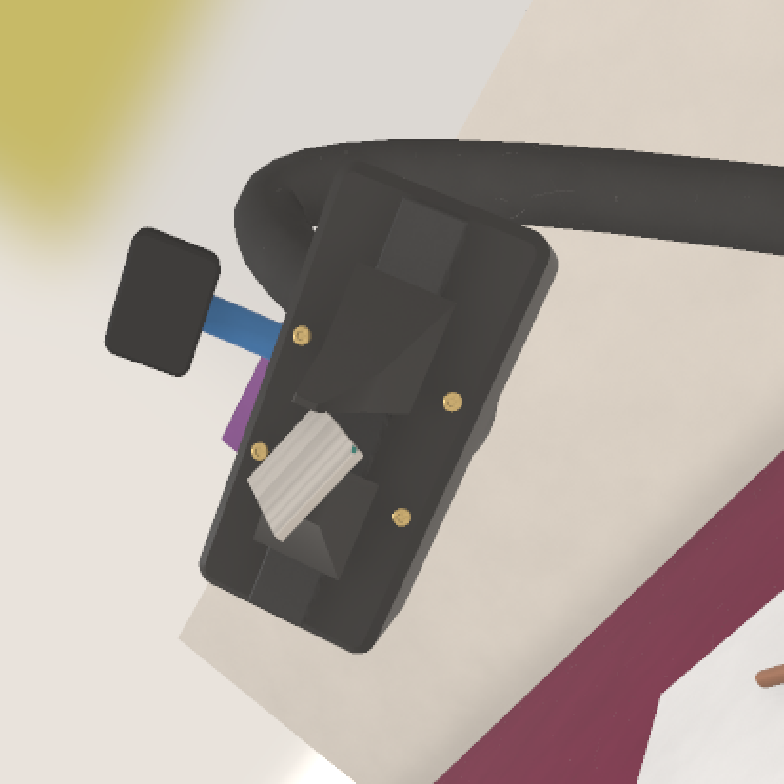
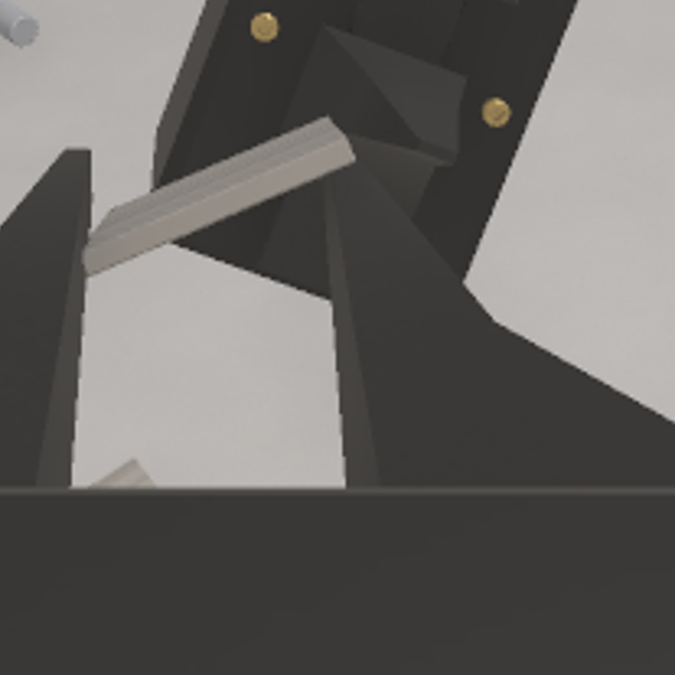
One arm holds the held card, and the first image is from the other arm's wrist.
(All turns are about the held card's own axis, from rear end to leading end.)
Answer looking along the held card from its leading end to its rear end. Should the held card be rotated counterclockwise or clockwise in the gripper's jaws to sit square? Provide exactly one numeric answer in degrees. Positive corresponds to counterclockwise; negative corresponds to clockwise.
23
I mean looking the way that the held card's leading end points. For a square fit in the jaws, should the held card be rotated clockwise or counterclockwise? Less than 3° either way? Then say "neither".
clockwise
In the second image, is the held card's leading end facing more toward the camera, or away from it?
away
